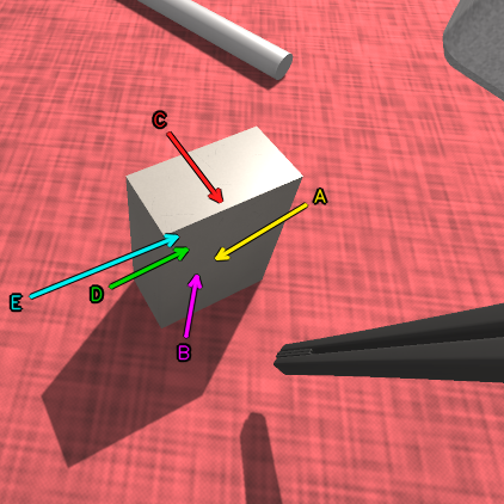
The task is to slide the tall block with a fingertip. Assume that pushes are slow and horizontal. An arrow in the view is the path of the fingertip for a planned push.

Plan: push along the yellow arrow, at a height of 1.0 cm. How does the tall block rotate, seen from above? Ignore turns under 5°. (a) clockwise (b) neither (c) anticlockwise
b
